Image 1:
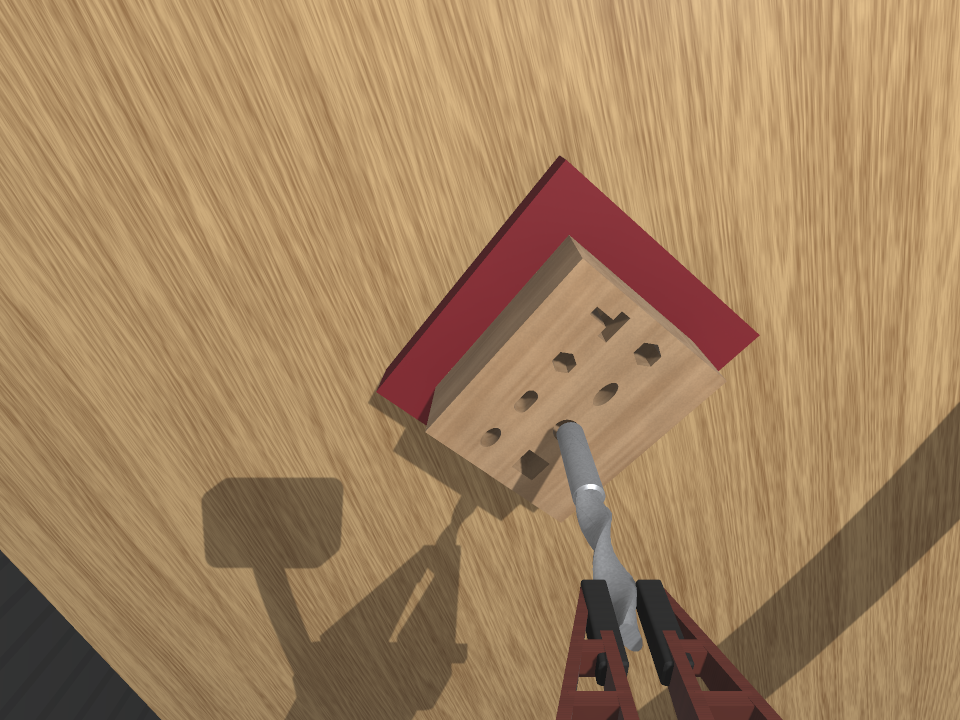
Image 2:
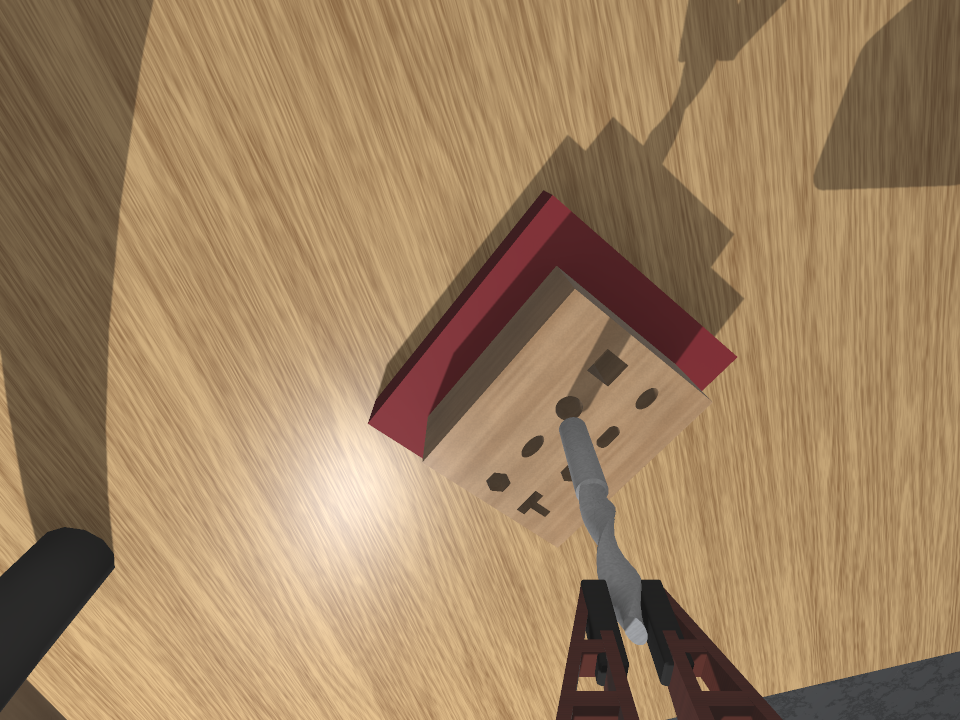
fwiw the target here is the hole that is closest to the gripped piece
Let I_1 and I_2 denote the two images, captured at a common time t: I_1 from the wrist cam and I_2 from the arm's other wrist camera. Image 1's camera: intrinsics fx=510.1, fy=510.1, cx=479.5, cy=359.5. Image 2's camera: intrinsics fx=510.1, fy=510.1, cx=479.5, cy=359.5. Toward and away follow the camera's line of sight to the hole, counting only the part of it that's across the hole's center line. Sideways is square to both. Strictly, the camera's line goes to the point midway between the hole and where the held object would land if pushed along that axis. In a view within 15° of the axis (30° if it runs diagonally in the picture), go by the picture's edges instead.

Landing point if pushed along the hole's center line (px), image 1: (567, 422)
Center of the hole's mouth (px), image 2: (569, 408)
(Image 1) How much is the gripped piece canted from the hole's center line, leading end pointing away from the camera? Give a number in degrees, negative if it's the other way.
+1
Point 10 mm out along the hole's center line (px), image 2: (574, 420)
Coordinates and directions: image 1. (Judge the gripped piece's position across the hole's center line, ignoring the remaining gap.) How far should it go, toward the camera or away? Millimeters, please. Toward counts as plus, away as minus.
-4 mm
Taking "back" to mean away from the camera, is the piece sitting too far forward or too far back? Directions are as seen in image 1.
too far forward
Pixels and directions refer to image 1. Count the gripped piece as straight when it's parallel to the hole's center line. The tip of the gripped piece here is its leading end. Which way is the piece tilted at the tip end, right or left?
Left
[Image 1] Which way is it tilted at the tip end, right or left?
left
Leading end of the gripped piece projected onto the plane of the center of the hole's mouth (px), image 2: (568, 418)
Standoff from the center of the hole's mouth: 8 mm
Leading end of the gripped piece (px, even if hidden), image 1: (569, 432)
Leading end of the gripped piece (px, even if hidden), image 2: (572, 427)
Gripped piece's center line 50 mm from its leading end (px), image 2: (598, 511)
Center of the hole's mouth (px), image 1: (566, 431)
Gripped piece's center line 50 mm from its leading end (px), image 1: (594, 517)
